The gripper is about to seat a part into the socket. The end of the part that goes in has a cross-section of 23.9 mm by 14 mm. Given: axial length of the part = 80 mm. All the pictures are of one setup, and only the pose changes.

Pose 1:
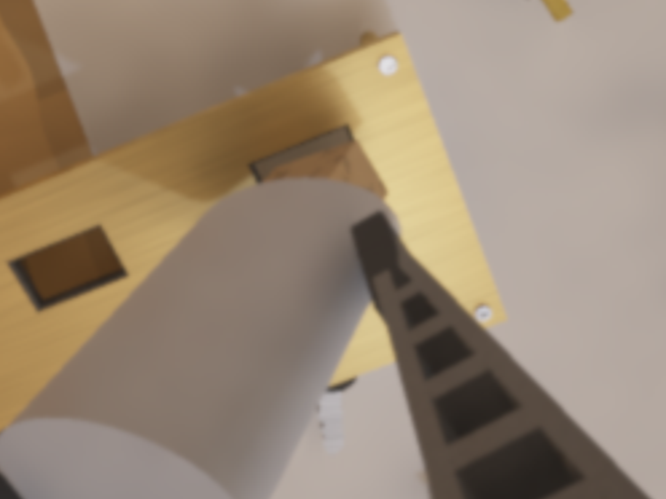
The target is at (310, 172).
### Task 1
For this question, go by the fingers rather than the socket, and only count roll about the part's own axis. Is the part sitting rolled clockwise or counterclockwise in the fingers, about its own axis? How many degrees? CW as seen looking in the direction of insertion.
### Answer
Clockwise, 2°

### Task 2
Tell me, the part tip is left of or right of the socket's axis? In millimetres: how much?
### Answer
Right, 5 mm

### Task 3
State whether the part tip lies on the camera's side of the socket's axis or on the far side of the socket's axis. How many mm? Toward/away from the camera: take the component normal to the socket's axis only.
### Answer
Camera's side, 2 mm
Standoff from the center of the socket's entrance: 9 mm

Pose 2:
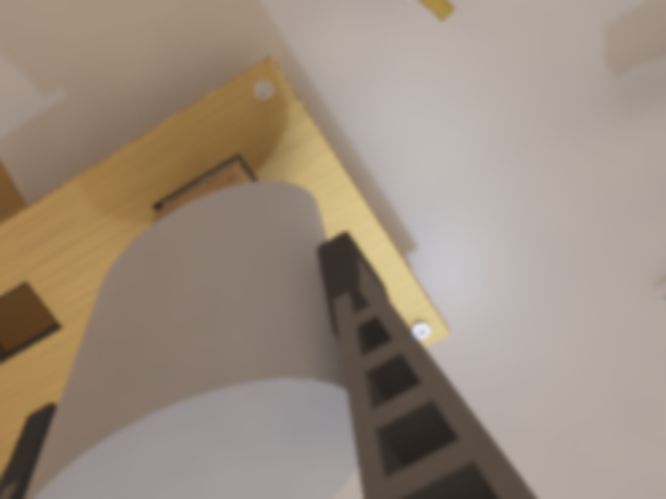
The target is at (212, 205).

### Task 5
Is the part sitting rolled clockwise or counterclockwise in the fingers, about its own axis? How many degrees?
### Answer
0°

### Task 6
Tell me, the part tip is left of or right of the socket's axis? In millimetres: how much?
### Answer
0 mm

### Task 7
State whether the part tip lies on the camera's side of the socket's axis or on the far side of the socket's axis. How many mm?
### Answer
0 mm
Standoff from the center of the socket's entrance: 1 mm

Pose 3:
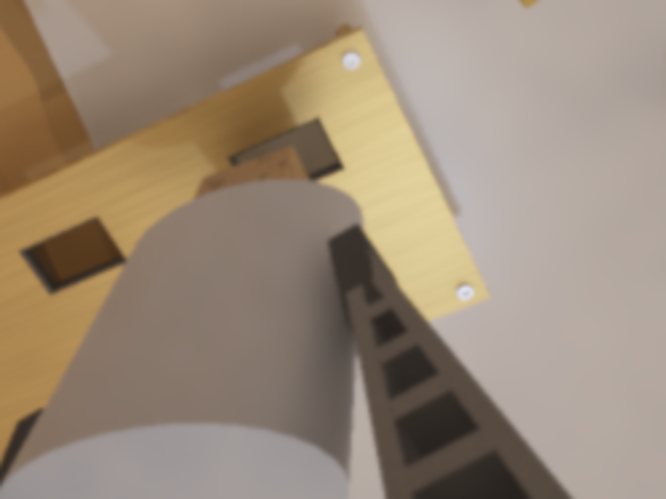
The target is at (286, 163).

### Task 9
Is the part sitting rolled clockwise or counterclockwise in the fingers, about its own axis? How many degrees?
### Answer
Clockwise, 7°

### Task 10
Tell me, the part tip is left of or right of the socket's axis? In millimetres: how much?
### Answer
Left, 6 mm

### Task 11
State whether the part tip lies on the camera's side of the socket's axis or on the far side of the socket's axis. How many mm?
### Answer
0 mm
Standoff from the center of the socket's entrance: 12 mm

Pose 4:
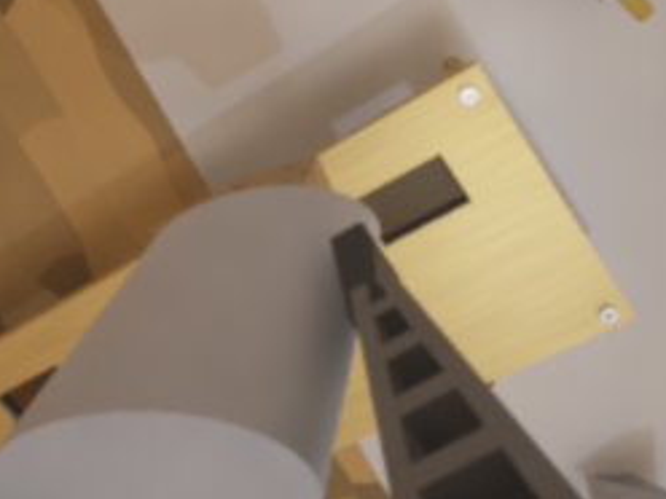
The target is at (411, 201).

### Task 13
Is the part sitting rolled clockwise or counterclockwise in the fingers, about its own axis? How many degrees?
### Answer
Clockwise, 9°

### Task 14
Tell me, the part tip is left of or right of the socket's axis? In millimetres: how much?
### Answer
Left, 31 mm

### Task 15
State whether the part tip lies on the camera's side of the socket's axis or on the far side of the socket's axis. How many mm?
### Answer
Camera's side, 11 mm
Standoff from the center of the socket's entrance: 14 mm

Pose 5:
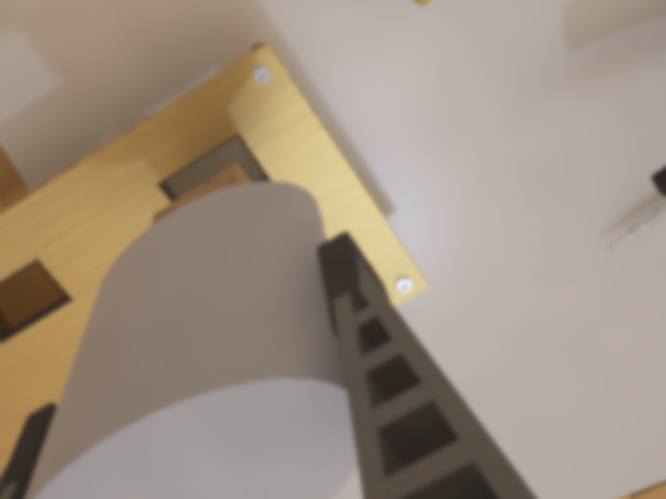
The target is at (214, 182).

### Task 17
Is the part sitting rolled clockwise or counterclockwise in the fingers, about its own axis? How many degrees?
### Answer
0°

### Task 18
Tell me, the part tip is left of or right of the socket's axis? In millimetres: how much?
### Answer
0 mm

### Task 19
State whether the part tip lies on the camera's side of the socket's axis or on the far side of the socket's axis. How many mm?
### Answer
0 mm
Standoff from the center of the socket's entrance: 15 mm

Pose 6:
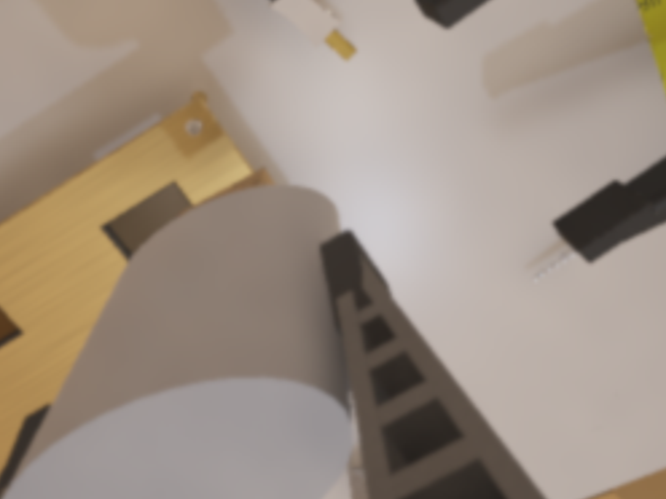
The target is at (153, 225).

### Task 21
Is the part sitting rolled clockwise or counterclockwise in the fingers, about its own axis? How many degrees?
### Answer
Clockwise, 1°

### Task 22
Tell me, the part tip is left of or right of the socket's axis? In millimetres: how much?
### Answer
Right, 21 mm

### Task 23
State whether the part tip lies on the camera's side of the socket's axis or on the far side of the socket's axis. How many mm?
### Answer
Camera's side, 20 mm
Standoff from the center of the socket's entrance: 24 mm

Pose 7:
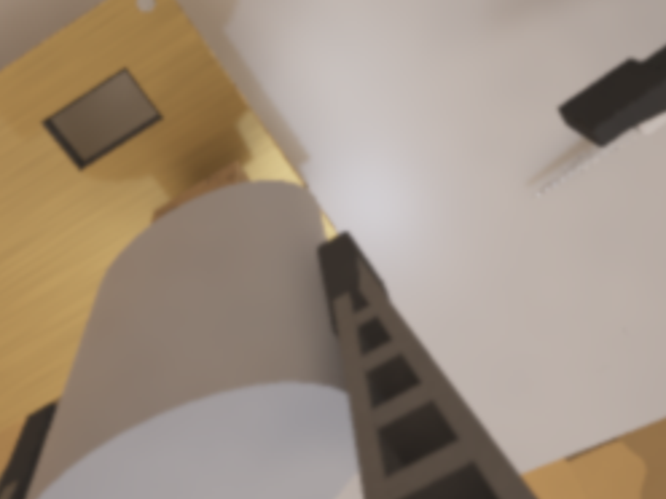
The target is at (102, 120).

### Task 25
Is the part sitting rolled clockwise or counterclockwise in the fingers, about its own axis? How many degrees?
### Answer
0°

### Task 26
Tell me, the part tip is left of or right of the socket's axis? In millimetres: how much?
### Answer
Right, 31 mm

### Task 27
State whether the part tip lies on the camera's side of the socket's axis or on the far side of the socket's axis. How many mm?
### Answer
Far side, 10 mm
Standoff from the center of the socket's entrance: 11 mm

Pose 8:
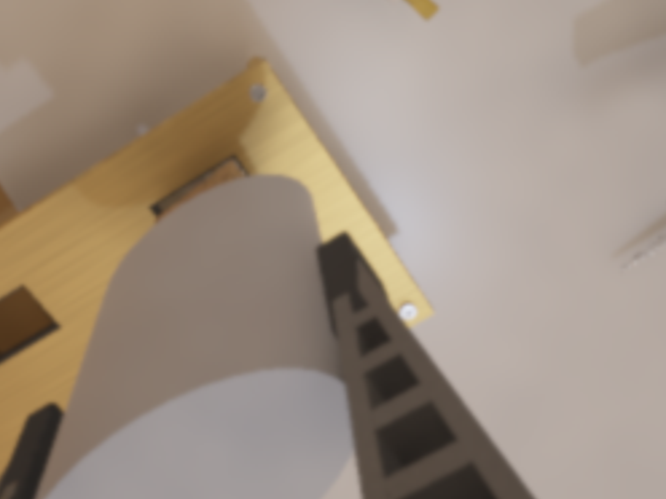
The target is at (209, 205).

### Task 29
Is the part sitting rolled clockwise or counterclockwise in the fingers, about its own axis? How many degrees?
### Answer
Counterclockwise, 6°

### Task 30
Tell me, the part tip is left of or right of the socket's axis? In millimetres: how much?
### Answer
Right, 1 mm

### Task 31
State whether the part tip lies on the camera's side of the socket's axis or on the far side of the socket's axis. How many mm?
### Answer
Camera's side, 2 mm
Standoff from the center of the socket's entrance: 5 mm
